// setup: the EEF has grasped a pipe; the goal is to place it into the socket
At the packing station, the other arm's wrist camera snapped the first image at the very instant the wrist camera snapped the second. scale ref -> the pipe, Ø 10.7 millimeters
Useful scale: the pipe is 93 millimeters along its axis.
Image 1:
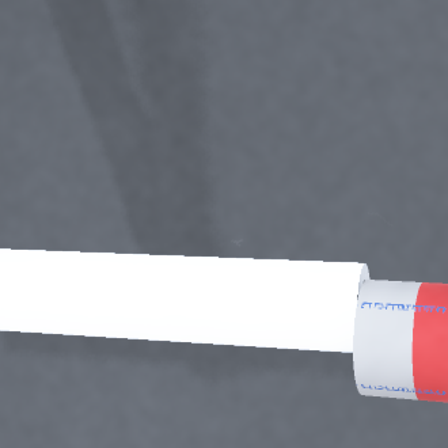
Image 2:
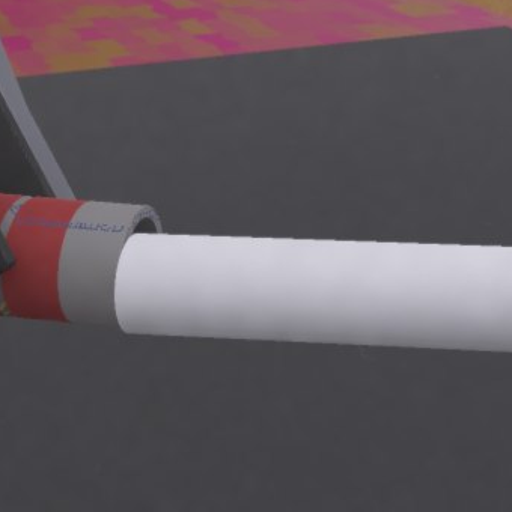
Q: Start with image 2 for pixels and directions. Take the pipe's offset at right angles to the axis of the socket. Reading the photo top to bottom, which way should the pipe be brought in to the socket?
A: Toward the top
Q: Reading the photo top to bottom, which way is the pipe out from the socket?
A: Toward the bottom
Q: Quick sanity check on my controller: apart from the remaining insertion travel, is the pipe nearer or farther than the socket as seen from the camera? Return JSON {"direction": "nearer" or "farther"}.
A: {"direction": "nearer"}
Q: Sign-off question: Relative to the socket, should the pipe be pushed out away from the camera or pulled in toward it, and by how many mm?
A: Out away from the camera, 2.9 mm
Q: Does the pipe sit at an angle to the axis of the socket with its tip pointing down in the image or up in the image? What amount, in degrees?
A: Down, 2.7°
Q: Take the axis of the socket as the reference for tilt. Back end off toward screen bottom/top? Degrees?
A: Toward screen top, 2.7°
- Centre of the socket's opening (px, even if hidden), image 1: [365, 336]
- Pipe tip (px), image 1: [363, 308]
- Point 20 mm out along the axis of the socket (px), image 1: [208, 326]
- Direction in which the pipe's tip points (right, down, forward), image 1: [0.96, 0.00, -0.28]
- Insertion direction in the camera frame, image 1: [0.94, 0.00, -0.33]
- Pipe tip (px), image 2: [133, 283]
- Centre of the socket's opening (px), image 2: [141, 266]
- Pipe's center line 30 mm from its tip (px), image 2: [405, 294]
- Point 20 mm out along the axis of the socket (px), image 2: [316, 282]
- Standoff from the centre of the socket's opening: 0.0004 m
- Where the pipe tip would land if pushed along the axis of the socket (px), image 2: [130, 282]
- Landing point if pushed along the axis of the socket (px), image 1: [367, 308]
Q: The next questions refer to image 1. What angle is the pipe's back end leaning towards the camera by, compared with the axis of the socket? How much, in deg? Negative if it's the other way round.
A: 2.7
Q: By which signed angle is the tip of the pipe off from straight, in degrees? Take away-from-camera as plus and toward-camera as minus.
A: +2.7°
